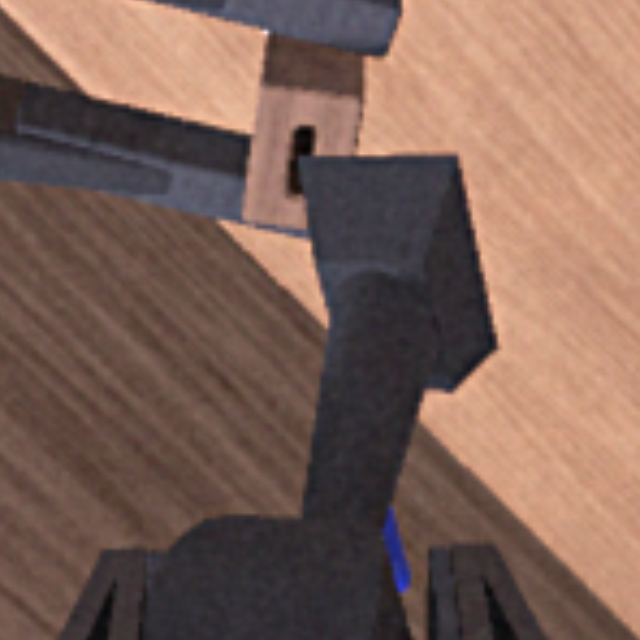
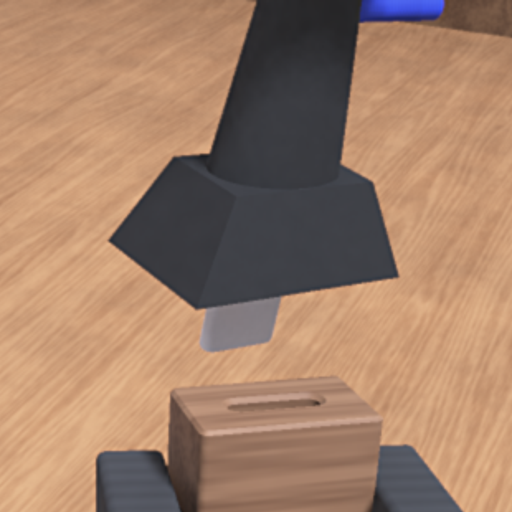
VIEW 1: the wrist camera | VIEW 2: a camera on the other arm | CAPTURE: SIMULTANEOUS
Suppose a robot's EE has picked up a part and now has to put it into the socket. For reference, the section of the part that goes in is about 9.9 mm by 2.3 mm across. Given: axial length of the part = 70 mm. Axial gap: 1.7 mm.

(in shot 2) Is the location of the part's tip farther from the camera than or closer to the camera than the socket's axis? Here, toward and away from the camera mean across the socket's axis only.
farther
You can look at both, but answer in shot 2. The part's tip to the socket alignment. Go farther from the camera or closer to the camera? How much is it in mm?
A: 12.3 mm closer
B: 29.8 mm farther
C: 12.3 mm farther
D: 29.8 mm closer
A
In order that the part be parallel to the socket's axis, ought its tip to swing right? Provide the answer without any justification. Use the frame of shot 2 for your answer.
yes
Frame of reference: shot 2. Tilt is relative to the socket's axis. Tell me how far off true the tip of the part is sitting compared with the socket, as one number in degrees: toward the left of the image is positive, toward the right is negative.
8°
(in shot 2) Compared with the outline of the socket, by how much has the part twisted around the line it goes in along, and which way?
Anticlockwise, 19°.
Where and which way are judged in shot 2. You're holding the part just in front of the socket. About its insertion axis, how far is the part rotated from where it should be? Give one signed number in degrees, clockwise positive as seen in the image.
-19°
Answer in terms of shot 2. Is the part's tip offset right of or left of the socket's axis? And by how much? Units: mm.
left, 4.6 mm
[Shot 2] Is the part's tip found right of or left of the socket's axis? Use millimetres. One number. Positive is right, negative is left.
-4.6
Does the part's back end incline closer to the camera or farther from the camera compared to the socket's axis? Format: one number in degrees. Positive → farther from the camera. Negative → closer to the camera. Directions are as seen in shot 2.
-6
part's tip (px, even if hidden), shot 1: (415, 188)
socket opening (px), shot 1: (301, 163)
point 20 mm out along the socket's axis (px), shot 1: (291, 284)
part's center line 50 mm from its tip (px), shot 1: (326, 585)
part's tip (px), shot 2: (235, 343)
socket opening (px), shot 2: (274, 401)
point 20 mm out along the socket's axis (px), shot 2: (288, 215)
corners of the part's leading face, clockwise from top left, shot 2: (197, 344), (261, 333), (272, 341), (208, 353)
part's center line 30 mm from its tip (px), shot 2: (291, 85)
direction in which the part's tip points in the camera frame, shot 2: [-0.11, 0.86, 0.50]
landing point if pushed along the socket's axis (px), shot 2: (234, 357)
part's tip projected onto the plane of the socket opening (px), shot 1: (415, 179)
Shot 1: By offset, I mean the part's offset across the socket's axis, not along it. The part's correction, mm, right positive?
-13.0 mm
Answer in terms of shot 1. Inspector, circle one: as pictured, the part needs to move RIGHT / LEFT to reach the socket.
Left
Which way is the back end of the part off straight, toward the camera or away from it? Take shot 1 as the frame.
Away from the camera, by 4°.
